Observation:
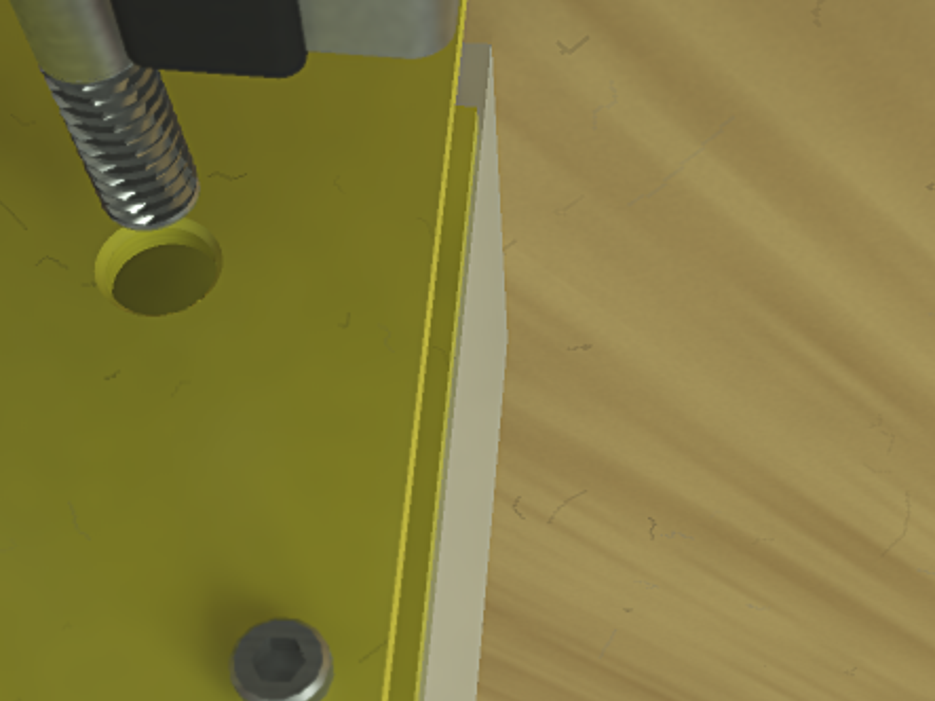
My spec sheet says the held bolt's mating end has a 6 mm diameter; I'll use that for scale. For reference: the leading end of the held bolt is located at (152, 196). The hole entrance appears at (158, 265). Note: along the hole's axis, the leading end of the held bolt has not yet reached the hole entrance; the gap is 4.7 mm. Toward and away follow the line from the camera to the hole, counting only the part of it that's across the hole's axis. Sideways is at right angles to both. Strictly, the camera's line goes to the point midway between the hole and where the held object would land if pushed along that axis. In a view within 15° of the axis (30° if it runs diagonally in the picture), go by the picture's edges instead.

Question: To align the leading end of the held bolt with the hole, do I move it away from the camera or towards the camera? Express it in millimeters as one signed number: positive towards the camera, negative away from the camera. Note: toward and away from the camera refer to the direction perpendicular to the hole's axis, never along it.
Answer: 1
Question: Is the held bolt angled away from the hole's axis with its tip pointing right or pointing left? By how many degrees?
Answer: 2.1° right
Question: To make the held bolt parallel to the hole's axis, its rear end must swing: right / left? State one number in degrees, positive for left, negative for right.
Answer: -2.1
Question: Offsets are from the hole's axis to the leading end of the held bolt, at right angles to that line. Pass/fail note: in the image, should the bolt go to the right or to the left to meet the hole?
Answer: To the left
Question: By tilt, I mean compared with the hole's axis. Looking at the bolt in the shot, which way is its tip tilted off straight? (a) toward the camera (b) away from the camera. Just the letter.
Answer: a
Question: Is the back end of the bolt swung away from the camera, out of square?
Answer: Yes
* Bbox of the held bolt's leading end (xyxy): [104, 159, 200, 233]
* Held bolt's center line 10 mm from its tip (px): (93, 51)
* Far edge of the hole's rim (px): (144, 224)
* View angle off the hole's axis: 43.4°
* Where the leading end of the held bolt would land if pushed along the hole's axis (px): (172, 251)
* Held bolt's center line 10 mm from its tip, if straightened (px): (102, 55)
